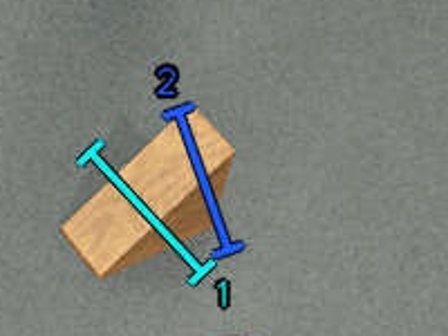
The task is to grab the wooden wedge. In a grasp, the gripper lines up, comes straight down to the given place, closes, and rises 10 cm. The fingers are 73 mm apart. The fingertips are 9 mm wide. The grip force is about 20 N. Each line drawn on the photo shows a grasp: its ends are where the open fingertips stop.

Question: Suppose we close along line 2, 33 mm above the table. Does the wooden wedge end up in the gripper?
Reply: Yes.
